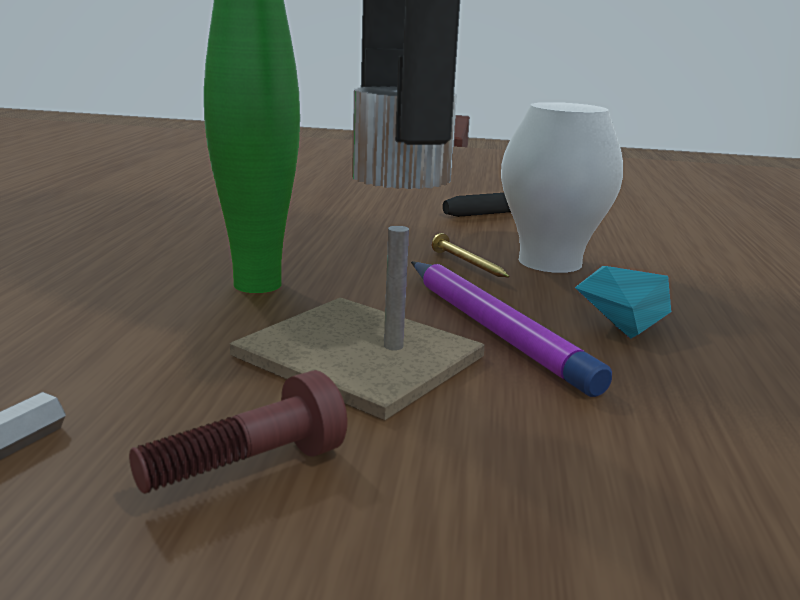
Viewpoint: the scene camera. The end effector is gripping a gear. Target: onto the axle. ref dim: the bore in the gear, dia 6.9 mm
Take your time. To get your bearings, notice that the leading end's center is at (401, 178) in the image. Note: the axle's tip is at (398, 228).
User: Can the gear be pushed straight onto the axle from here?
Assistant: Yes. It's lined up and straight, so push it straight on.
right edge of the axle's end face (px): (409, 229)
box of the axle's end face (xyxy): [388, 225, 409, 231]
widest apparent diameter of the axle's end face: 21 px
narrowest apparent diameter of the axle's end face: 6 px
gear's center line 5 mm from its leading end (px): (402, 159)
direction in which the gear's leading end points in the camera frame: [-0.05, 0.93, 0.36]
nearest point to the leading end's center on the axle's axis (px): (400, 177)
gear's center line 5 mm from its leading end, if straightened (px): (402, 159)
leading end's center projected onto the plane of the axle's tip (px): (399, 229)
